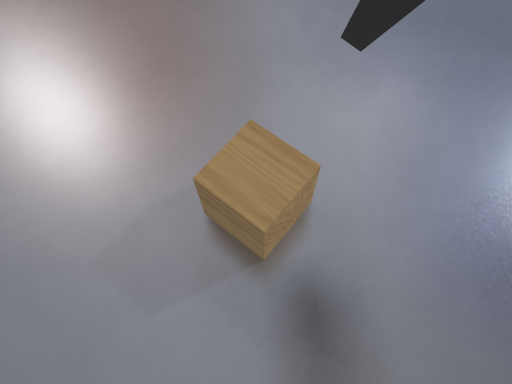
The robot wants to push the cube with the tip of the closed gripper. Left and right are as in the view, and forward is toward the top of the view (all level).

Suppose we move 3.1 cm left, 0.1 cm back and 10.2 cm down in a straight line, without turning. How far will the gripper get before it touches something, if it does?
About 8.6 cm
